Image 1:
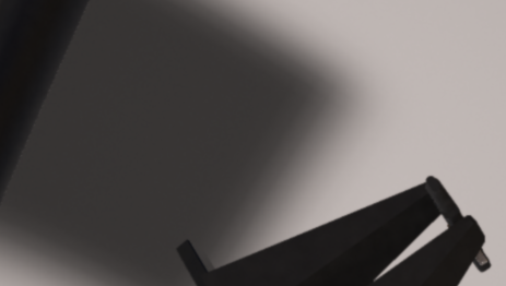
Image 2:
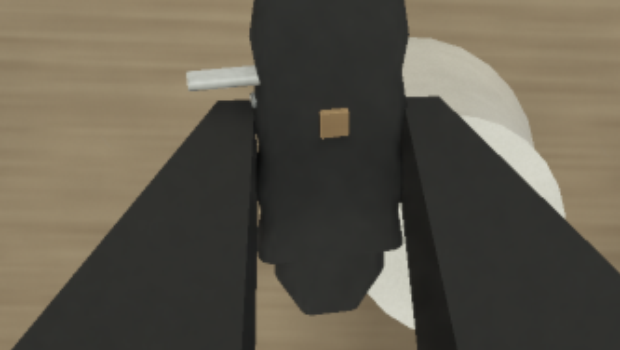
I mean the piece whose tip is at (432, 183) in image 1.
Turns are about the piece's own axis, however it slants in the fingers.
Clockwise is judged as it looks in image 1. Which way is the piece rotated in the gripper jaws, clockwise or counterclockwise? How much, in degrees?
Clockwise, 8.2°
